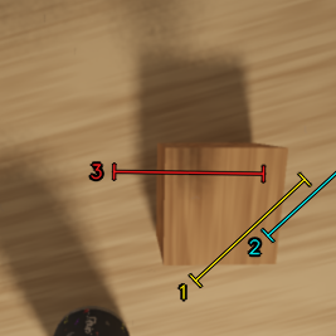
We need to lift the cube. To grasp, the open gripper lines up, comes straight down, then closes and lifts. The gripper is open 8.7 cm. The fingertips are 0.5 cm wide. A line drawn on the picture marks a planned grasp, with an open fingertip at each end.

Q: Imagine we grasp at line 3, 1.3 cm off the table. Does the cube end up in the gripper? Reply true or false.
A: true
